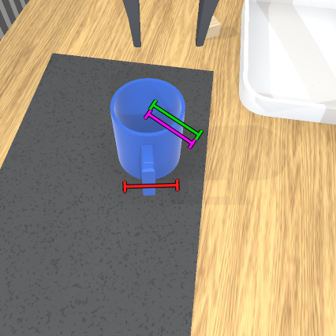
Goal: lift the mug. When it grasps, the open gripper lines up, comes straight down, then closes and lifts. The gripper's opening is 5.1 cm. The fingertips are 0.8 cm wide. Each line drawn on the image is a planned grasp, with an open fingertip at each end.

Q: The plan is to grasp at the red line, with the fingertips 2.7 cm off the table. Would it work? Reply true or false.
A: true
